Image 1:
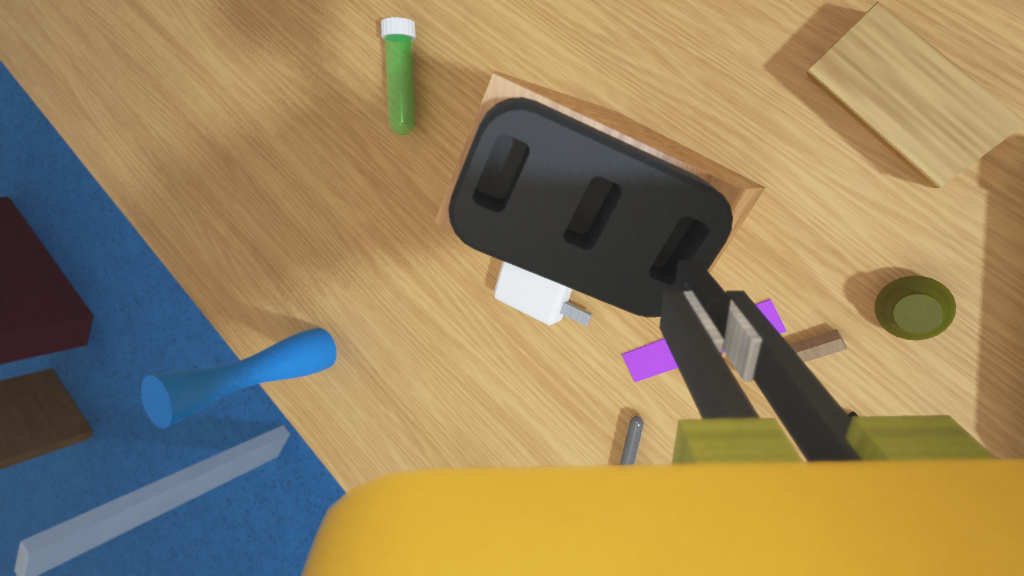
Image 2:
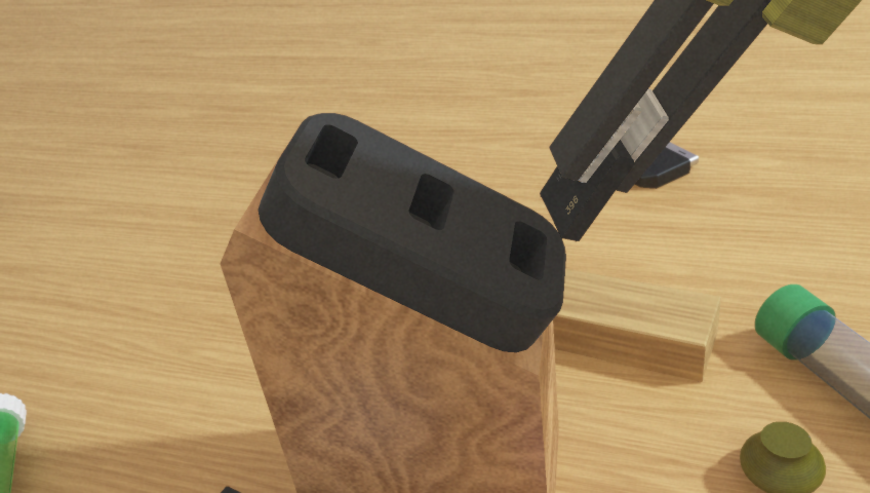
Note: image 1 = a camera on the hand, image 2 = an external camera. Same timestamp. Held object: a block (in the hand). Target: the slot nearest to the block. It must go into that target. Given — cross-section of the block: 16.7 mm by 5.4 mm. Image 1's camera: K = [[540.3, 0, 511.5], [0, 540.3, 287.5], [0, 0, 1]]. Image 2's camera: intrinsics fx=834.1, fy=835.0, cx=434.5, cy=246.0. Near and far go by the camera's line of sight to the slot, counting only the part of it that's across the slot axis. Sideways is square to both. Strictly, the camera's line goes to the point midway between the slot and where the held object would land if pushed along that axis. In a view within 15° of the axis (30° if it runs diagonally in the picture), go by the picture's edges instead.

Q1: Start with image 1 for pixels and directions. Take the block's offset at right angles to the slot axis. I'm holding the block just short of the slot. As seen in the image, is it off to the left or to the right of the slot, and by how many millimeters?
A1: To the left, 2 mm
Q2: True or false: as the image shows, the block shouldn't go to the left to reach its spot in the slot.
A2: True
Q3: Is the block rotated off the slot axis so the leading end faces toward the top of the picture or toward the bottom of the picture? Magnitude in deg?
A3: down, 2 degrees
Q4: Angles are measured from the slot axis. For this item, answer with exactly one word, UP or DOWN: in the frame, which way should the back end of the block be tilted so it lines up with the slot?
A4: DOWN
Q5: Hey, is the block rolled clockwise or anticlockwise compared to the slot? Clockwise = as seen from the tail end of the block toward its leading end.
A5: anticlockwise
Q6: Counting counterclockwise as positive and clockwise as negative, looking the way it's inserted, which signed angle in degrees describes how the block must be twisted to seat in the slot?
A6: -25°
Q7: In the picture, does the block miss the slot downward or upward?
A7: It misses downward in the picture.
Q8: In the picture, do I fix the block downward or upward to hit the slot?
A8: Fix it upward in the picture.
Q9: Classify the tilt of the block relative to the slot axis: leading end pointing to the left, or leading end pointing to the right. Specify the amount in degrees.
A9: right, 1 degree
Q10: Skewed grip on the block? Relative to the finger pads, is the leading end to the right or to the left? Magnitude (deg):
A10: Unclear from this view: somewhere between 4 degrees left and 26 degrees right. A closer look or another angle would help.
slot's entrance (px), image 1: [678, 251]
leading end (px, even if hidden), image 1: [684, 287]
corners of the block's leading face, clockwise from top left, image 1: [678, 260], [696, 259], [689, 313], [672, 313]
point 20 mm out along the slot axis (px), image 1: [699, 280]
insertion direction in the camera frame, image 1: [0.01, -0.43, 0.90]
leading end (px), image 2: [557, 218]
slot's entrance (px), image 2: [528, 249]
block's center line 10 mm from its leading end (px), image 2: [578, 188]
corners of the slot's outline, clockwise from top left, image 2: [515, 218], [547, 234], [542, 282], [508, 265]
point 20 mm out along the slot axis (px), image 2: [568, 194]
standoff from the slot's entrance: 1.5 cm
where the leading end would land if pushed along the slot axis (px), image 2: [527, 260]
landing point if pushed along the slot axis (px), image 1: [669, 265]
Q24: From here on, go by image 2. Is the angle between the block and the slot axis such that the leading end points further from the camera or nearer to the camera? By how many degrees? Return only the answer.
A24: nearer, 1 degree
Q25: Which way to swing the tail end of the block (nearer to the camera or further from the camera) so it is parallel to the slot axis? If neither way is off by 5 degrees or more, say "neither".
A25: neither
